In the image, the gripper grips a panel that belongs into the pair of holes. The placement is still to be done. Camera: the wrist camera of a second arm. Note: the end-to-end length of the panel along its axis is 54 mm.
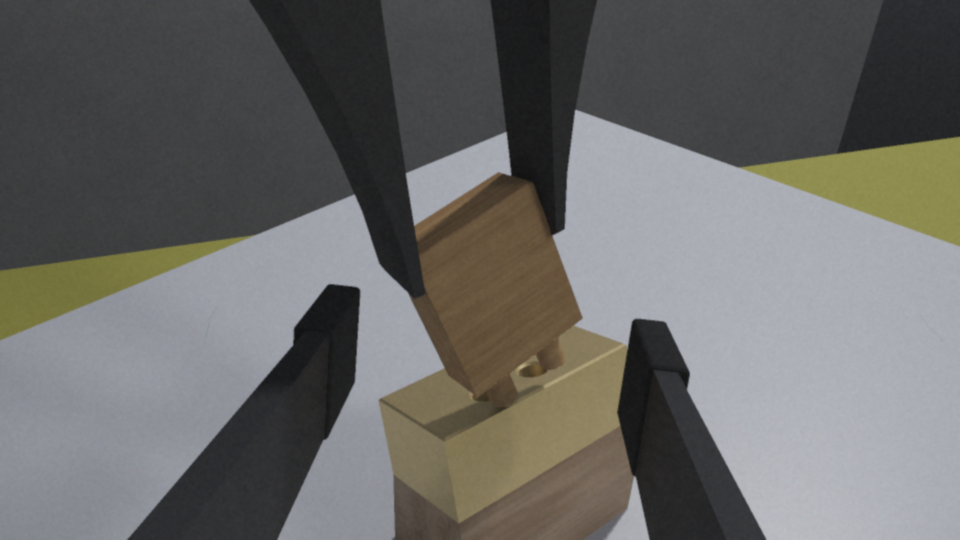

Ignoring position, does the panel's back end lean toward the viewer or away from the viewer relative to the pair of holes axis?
Toward
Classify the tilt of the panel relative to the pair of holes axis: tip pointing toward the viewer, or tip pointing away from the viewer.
Away
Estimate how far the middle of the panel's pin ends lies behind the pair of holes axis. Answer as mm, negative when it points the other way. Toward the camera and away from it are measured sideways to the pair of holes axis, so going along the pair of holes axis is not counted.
-9.0
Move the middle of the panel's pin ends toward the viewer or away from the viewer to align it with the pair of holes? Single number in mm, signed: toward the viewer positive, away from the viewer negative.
-9.0
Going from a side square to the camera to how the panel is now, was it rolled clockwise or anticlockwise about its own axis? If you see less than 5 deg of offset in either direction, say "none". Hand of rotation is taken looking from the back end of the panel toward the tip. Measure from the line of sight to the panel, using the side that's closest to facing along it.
Anticlockwise
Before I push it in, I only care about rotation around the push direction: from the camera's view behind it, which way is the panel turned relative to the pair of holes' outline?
Clockwise
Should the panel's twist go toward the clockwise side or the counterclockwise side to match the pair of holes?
counterclockwise
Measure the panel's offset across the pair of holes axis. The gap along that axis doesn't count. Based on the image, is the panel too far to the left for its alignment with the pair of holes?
No
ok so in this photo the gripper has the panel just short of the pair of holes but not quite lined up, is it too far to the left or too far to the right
too far to the right
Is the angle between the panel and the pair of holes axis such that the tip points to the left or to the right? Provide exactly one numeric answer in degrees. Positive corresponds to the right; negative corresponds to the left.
13
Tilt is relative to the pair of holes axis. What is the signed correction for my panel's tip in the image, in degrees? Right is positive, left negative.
-13°
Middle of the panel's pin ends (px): (529, 380)
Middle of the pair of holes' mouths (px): (509, 380)
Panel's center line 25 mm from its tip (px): (498, 308)
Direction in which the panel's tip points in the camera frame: [0.35, 0.81, 0.47]
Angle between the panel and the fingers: 15 deg
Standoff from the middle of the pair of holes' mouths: 4.1 mm
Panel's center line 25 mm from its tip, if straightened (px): (518, 295)
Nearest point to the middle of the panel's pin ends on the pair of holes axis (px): (508, 367)
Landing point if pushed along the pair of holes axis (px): (531, 393)
